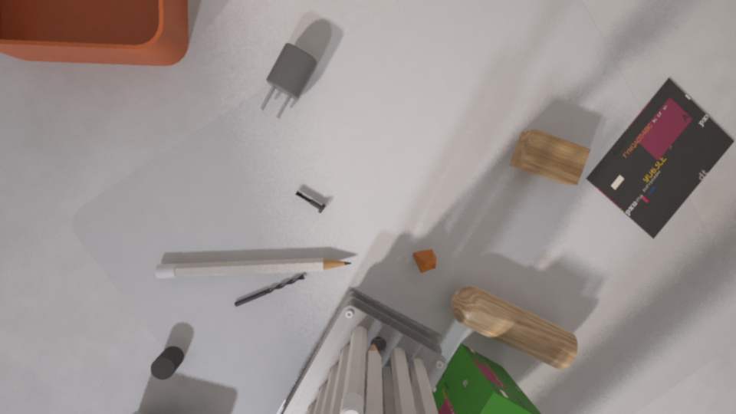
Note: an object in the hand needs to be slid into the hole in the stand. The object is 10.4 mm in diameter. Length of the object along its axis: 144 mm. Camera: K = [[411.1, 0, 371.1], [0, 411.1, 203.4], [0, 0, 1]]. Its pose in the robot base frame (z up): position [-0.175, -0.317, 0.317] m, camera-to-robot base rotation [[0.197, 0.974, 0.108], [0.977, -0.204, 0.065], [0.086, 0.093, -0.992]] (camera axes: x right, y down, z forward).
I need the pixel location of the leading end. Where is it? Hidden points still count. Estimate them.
[373, 343]

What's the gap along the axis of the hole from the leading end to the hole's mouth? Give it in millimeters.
8.9 mm

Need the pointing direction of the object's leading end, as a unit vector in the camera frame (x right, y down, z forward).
[0.01, -0.07, 1.00]

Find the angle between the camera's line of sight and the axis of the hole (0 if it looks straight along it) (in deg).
21°

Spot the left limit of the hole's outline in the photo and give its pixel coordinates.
[370, 344]

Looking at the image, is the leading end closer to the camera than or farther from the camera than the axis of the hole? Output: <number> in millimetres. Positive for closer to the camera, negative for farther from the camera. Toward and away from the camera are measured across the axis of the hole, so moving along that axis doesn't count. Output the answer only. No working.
4.3

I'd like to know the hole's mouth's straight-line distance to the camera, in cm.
29.9 cm

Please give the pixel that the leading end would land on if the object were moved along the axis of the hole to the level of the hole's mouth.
[373, 338]

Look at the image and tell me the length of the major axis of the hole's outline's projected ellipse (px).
16 px

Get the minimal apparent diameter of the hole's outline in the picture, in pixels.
16 px

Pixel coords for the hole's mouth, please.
[378, 344]

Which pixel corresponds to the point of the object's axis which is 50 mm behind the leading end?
[372, 380]

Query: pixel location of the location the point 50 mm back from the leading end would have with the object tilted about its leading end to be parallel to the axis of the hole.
[373, 378]

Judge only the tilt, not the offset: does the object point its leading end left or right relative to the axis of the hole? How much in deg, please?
right, 1°

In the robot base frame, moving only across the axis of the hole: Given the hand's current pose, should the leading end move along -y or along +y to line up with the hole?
+y

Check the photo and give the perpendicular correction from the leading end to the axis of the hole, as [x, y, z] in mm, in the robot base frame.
[4.9, 2.7, 0.5]

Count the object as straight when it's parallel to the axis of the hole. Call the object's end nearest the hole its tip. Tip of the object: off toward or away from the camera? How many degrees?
Toward, 2°

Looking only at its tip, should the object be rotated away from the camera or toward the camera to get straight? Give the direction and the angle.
Away from the camera, 2°

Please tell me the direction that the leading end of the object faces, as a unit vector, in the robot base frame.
[0.04, 0.09, -0.99]
